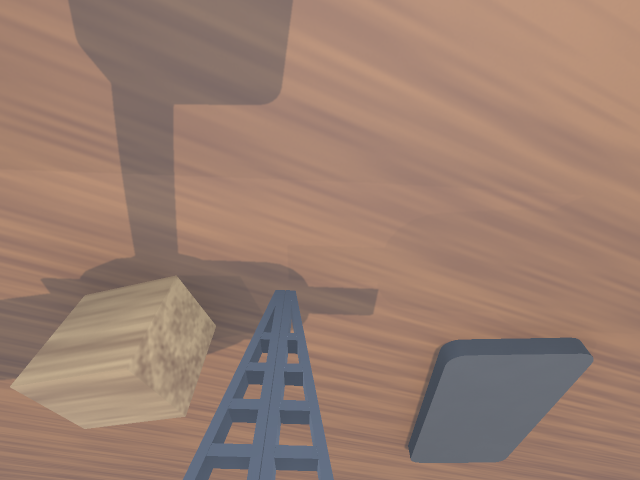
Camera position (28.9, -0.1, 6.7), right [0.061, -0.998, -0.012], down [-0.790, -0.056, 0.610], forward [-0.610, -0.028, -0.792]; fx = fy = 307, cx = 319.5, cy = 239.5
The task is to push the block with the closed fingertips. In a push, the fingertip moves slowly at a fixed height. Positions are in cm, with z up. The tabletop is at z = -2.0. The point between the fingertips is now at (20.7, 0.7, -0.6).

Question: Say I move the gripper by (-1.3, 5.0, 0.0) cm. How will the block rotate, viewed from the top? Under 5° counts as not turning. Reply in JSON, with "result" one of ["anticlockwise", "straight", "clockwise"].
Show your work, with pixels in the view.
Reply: The push goes from (285, 296) to (151, 313).
In the view, it goes mostly left.
The center of mass is at (131, 351). Projected to the push's height, it's at (138, 338).
The push's line passes above the center of mass.
Pushing left, above the center of mass, turns it counterclockwise.
Answer: {"result": "anticlockwise"}
